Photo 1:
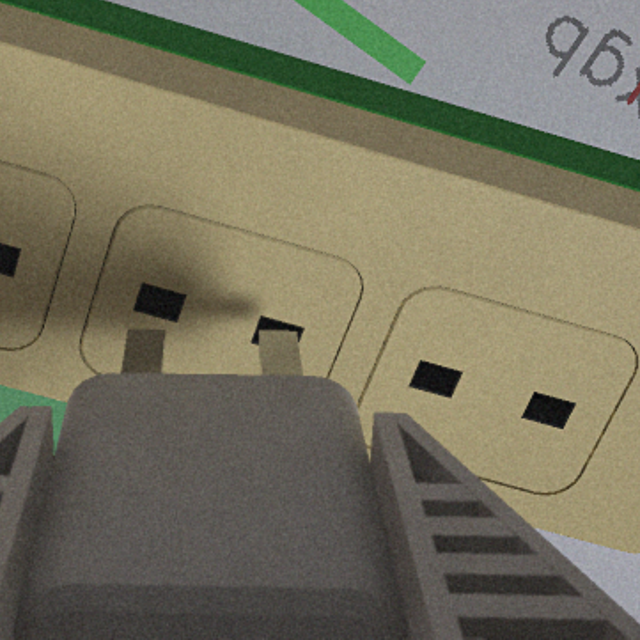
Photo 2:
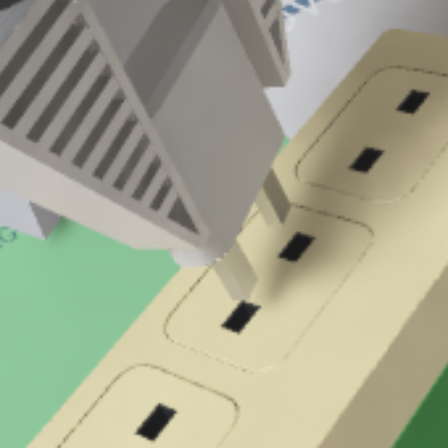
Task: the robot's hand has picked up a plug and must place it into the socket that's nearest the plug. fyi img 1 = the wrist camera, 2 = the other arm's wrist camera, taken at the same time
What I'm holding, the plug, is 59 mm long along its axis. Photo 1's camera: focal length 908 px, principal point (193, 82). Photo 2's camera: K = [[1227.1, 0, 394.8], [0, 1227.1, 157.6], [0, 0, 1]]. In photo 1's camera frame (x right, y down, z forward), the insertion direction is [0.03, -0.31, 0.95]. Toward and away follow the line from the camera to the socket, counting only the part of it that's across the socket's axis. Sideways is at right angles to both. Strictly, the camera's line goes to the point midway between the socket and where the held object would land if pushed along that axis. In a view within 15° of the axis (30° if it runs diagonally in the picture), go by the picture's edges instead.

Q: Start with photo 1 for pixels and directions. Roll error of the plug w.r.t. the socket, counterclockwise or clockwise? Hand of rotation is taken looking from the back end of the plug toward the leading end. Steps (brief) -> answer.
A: Across its leading end, its midline runs from (128, 337) to (295, 339)
Matched to the socket, that would run from (131, 316) to (291, 360)
So it's rolled about 17° counterclockwise
Answer: Counterclockwise
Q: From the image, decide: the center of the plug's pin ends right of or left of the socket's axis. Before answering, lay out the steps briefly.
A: Leading end at (211, 338), socket at (218, 319)
Gap along the axis ≈ 8.5 mm
Pushed straight in, it lands at (212, 311)
Its miss has a component of 6.6 px left
Scale that way ≈ 5.61 px/mm
Offset = 6.6 / 5.61 = 1.2 mm
Answer: Left
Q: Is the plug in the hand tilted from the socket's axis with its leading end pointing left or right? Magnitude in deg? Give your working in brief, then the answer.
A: Leading end at (211, 338)
50 mm back along its center line: (210, 584)
If it were straight, that would be at (209, 585)
The difference has a component of 1.1 px right
At about 8.58 px/mm, that's 1.1 / 8.58 = 0.1 mm
Its back end leans asin(0.1 / 50) = 0° that way
Answer: 0 degrees
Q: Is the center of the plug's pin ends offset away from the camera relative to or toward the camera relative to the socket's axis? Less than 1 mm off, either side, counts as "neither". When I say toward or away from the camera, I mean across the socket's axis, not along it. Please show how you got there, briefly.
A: Photo 1: leading end at (211, 338), socket at (218, 319)
Photo 2: leading end at (263, 252), socket at (269, 281)
Let g be the gap along the axis, d the offset away from photo 1's camera, and s the offset to the right in photo 1
s ≈ -1.2 mm
In photo 1 it looks 3.2 mm out along the axis: 0.54 g + 0.84 d + 0.01 s = 3.2
In photo 2 it looks 2.0 mm across the axis (right is positive): -0.75 d - 0.66 s = 2.0
Solving: g = 8.5 mm, d = -1.6 mm
Answer: Toward
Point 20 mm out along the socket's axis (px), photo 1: (219, 389)
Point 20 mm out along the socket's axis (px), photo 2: (236, 221)
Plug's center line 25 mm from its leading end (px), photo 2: (221, 175)
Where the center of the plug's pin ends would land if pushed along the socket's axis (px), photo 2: (276, 277)
